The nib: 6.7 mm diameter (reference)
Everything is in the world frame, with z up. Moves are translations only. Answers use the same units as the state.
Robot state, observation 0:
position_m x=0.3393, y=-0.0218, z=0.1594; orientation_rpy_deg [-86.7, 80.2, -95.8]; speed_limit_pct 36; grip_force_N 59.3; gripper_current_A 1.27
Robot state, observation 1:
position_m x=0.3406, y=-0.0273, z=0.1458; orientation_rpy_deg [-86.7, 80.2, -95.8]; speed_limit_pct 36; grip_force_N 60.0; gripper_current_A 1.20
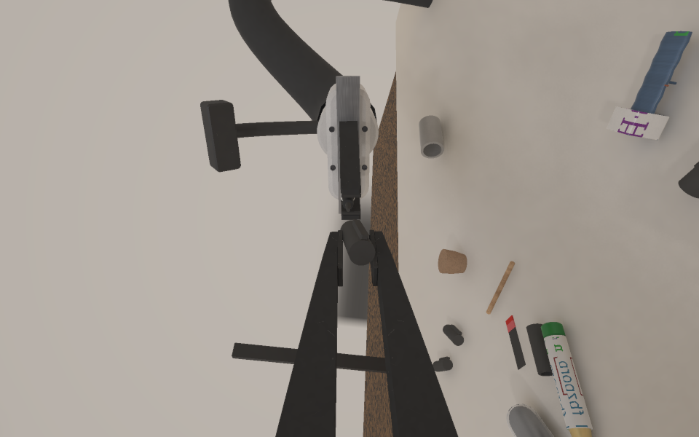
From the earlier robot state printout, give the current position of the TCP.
x=0.3406, y=-0.0273, z=0.1458

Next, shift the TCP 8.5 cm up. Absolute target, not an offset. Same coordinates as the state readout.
x=0.3406, y=-0.0273, z=0.2308

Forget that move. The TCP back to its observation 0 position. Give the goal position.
x=0.3393, y=-0.0218, z=0.1594
